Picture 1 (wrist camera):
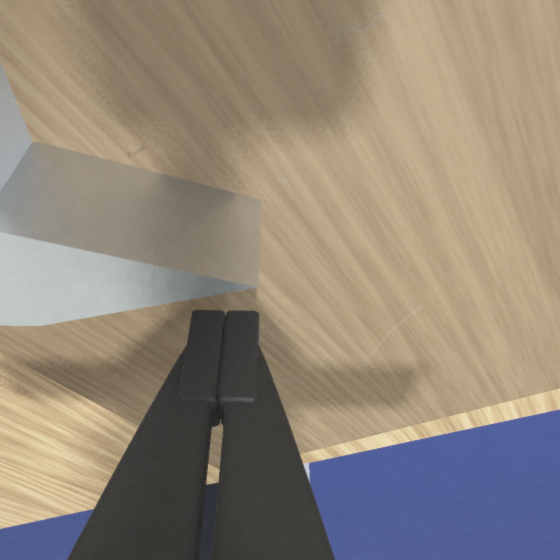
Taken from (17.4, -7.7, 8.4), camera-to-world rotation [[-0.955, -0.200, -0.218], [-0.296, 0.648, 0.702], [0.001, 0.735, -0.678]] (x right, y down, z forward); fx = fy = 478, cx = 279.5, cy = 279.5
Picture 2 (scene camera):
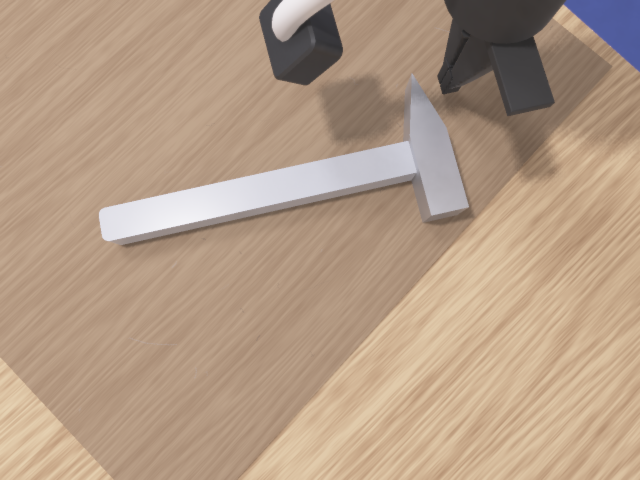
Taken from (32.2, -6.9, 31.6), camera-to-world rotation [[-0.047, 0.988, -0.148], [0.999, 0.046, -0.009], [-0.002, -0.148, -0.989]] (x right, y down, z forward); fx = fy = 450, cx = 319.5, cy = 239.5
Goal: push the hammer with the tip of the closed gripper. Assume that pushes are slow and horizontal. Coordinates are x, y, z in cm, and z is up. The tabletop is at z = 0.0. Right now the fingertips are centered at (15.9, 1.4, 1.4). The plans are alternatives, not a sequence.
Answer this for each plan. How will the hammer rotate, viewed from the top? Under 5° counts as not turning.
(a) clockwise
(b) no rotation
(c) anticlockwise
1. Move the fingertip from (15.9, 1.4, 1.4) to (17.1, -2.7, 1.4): c
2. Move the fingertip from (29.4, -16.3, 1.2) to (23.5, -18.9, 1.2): a
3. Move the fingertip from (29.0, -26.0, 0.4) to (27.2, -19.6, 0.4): b
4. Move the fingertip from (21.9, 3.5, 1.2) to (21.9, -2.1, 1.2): b
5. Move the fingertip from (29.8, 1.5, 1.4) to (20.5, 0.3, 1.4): c
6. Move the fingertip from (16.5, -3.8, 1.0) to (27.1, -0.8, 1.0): c
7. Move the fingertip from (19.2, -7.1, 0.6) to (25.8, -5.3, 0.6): c
